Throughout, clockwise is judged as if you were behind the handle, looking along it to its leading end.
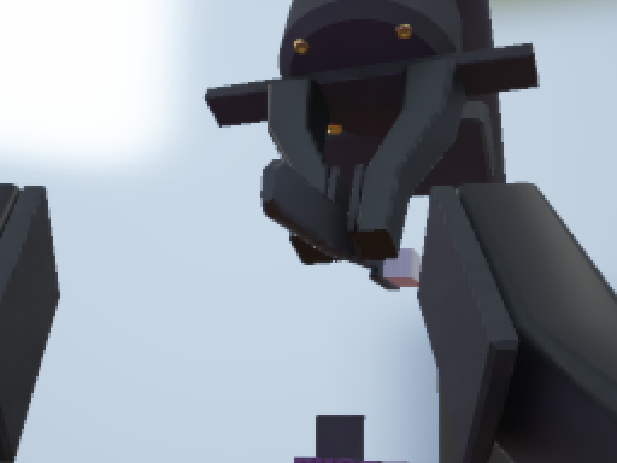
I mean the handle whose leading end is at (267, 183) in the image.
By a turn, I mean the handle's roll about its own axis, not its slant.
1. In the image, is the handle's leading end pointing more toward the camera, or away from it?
toward
